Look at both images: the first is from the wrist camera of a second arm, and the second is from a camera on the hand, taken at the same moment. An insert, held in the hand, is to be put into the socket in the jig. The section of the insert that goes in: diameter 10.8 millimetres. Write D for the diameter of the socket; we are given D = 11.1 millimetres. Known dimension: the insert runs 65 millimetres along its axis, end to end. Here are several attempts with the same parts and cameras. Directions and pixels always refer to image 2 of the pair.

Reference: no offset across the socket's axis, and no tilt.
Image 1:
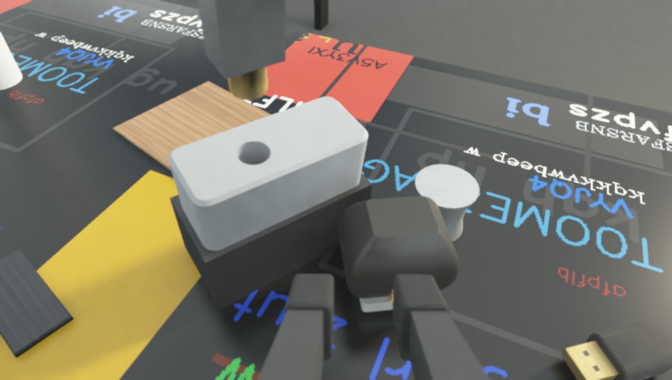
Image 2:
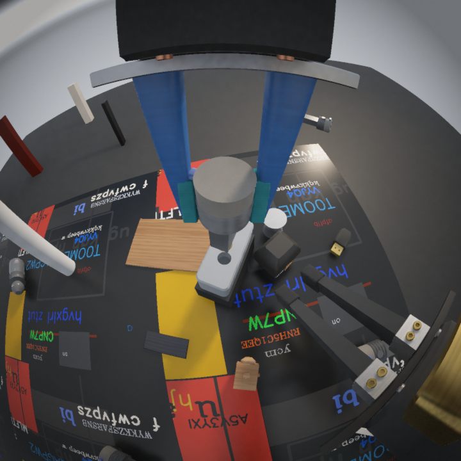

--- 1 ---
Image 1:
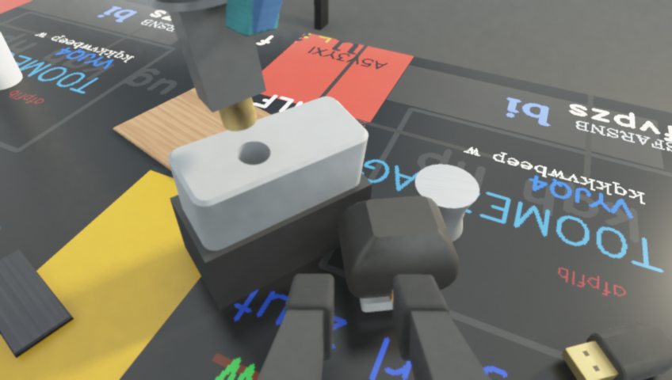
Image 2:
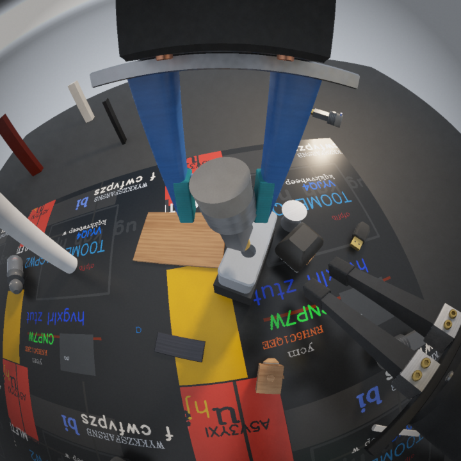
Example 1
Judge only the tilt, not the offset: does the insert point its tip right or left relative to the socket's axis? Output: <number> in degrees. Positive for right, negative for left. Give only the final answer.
13
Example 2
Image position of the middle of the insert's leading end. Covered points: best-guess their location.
(242, 244)
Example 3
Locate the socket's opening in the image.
(248, 250)
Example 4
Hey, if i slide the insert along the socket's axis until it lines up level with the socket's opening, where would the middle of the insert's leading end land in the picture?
(241, 250)
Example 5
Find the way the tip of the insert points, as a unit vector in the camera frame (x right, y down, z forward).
[0.21, 0.48, 0.85]

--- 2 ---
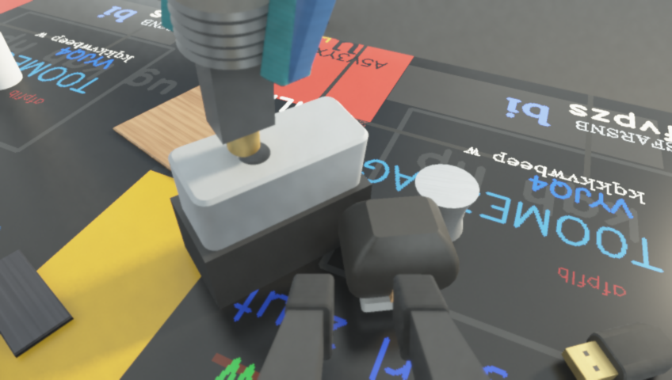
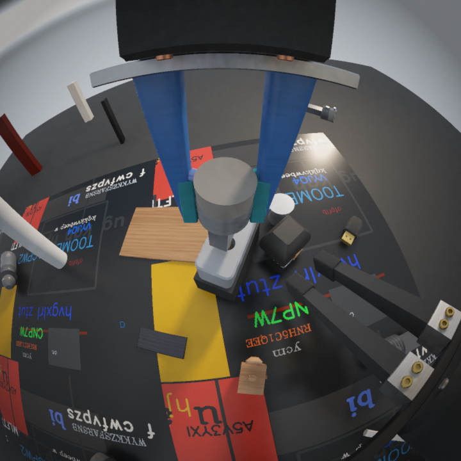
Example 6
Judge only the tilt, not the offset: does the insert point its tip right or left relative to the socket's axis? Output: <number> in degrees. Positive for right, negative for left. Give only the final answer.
-1
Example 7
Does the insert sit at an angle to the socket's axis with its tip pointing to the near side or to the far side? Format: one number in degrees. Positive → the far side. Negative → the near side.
2
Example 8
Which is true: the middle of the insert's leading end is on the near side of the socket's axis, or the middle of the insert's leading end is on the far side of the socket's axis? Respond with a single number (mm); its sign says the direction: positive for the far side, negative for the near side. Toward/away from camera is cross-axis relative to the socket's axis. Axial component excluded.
-1
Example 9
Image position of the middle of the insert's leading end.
(223, 243)
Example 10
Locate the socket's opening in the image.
(227, 243)
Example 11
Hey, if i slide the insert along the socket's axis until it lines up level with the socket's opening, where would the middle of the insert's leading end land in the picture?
(223, 244)
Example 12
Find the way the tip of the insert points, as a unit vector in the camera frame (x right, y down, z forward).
[-0.03, 0.46, 0.89]

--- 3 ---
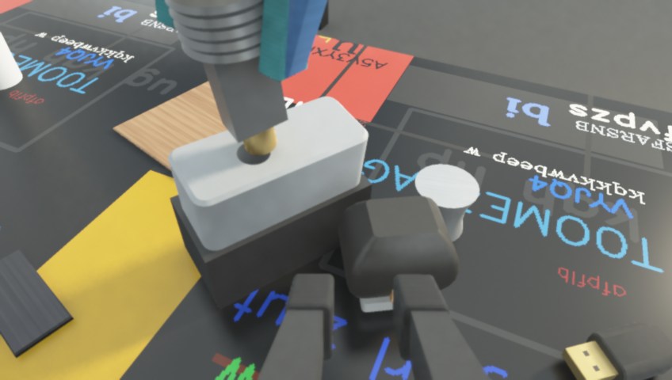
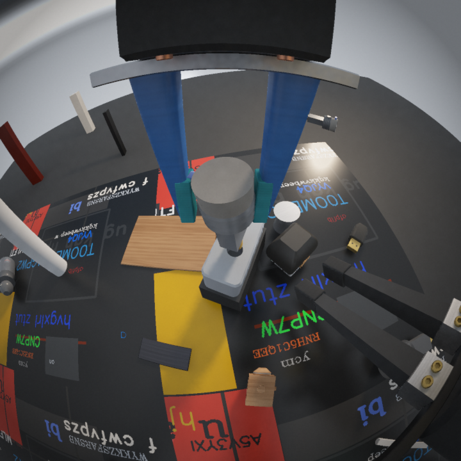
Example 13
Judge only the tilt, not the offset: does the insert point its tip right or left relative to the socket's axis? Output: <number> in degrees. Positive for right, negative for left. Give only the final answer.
7
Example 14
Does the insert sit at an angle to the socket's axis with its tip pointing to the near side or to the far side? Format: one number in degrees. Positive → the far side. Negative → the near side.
5
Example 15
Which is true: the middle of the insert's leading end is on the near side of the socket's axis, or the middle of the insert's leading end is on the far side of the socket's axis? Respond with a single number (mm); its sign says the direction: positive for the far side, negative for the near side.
4
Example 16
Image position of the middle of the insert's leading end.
(234, 244)
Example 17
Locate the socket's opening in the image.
(234, 249)
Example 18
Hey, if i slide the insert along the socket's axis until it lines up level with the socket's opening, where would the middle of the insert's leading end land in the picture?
(234, 244)
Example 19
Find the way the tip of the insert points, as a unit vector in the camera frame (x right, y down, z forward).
[0.11, 0.48, 0.87]
